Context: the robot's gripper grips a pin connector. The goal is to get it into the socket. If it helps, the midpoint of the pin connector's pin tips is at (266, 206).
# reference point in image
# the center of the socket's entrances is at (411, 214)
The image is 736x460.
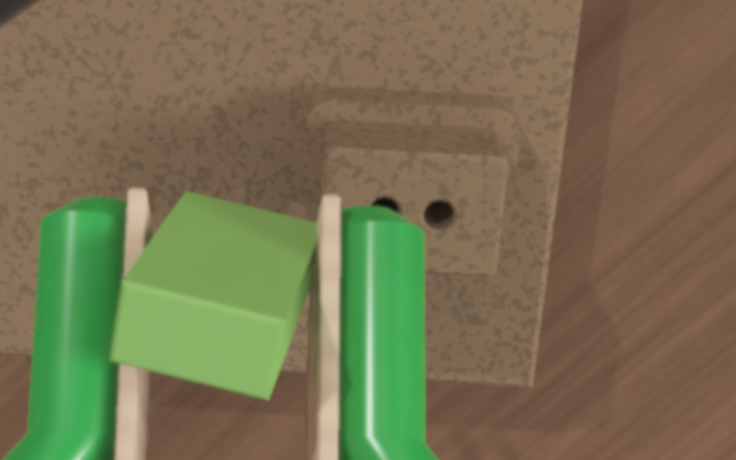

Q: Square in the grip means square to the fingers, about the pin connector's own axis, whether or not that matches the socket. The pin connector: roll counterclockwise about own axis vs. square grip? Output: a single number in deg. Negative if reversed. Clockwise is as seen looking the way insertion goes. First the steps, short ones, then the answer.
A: Across its leading end, its midline runs from (227, 197) to (306, 216)
Square in the fingers, that would run from (226, 202) to (307, 210)
So it's rolled about 9° clockwise
Answer: -9
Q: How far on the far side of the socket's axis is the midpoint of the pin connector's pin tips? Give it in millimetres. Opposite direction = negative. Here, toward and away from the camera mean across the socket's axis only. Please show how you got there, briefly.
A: Leading end at (266, 206), socket at (411, 214)
Gap along the axis ≈ 9.5 mm
Pushed straight in, it lands at (273, 173)
Its miss has a component of 34.1 px to the near side
Scale that way ≈ 10.41 px/mm
Offset = 34.1 / 10.41 = 3.3 mm
Answer: -3.3
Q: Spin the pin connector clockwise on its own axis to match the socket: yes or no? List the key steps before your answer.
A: Across its leading end, its midline runs from (227, 197) to (306, 216)
Matched to the socket, that would run from (226, 202) to (307, 210)
So it's rolled about 9° clockwise
Answer: No
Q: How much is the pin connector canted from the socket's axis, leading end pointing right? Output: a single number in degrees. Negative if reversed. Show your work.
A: Leading end at (266, 206)
20 mm back along its center line: (221, 292)
If it were straight, that would be at (248, 293)
The difference has a component of 27.4 px left
At about 13.79 px/mm, that's 27.4 / 13.79 = 2.0 mm
Its tail end leans asin(2.0 / 20) = 6° that way, so its leading end points right
Answer: 6
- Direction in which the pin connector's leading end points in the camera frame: [0.15, -0.41, 0.90]
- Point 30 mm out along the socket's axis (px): (423, 347)
